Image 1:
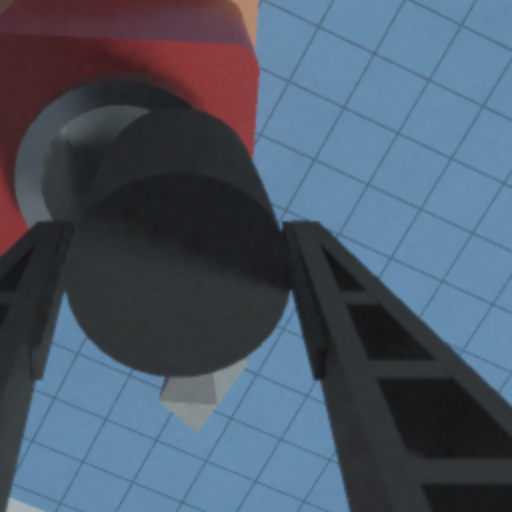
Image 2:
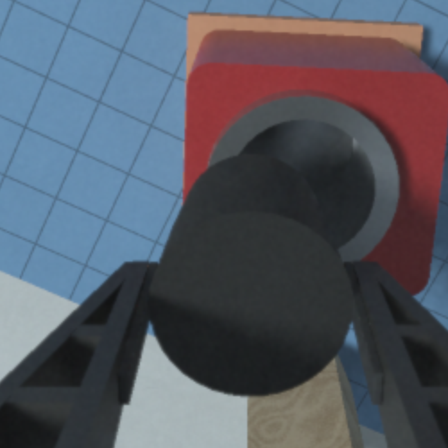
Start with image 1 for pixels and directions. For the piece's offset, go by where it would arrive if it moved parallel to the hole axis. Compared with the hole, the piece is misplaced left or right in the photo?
Right
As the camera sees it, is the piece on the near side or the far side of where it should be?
the near side
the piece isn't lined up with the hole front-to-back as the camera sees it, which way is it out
forward, toward the camera
